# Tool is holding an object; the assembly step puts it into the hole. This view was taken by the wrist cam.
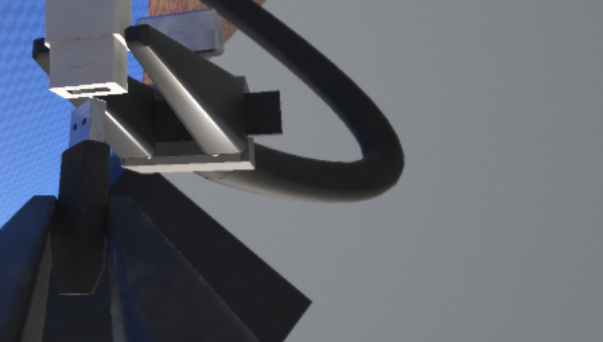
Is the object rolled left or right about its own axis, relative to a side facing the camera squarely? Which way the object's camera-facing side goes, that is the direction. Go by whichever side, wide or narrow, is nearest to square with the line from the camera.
Right

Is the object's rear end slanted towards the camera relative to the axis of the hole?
Yes

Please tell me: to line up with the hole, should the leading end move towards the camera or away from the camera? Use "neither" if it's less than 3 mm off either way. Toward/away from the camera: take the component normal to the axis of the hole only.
Away

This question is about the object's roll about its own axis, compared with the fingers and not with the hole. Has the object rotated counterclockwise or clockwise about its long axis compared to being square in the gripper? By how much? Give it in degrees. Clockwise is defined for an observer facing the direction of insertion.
28° clockwise

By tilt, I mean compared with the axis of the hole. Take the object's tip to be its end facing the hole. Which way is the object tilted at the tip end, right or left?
Right

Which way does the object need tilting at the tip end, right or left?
Left

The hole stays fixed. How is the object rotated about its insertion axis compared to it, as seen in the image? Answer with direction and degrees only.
counterclockwise 40 degrees

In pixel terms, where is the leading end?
[88, 106]

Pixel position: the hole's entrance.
[88, 90]

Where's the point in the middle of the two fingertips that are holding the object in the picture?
[81, 204]

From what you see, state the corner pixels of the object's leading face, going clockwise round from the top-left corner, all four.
[71, 110], [91, 97], [106, 101], [85, 114]

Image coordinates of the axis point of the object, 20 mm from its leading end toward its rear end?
[83, 178]

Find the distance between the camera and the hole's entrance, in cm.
14.4 cm

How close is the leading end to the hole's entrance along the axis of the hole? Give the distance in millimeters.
5 mm

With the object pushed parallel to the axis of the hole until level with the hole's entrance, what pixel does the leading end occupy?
[88, 87]

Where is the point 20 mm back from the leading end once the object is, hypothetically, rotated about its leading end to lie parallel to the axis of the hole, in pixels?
[88, 180]

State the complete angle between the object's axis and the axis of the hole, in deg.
10
